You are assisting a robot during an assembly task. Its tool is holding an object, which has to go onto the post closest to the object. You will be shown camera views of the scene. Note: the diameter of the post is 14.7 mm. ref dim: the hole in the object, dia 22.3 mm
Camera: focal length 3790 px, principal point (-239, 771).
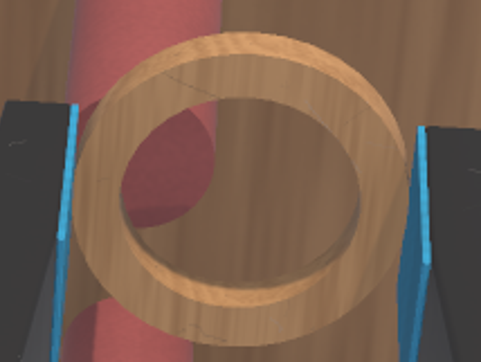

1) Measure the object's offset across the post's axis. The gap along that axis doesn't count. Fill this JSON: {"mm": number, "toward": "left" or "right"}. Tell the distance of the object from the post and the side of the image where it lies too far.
{"mm": 10, "toward": "right"}
